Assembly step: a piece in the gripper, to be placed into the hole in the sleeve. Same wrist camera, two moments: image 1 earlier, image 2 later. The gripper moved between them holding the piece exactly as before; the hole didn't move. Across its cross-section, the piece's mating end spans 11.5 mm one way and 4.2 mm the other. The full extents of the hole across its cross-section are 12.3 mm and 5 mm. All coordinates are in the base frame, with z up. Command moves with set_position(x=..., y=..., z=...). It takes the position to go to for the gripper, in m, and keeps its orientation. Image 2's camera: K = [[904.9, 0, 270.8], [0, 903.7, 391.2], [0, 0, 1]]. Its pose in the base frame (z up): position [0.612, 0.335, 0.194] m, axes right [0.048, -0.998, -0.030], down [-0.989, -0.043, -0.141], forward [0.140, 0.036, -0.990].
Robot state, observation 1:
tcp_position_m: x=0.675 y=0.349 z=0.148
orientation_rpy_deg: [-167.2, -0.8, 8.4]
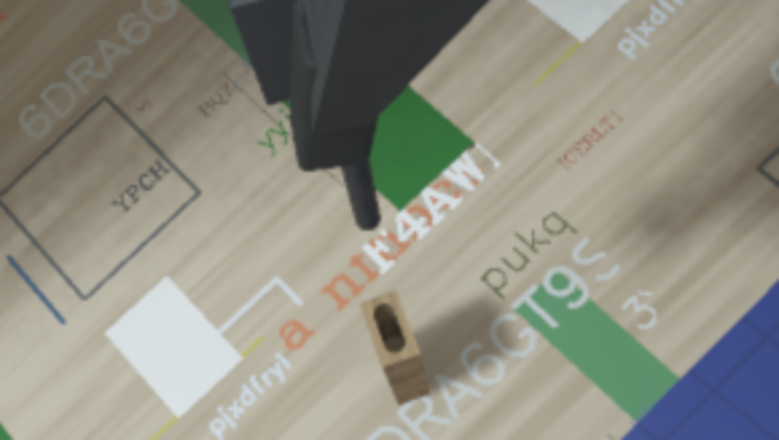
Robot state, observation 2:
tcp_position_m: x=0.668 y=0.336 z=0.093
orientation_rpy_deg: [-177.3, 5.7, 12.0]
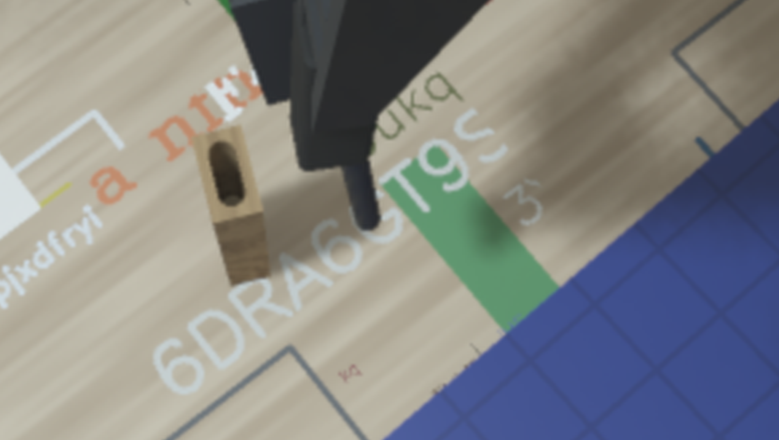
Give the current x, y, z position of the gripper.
x=0.668 y=0.336 z=0.093
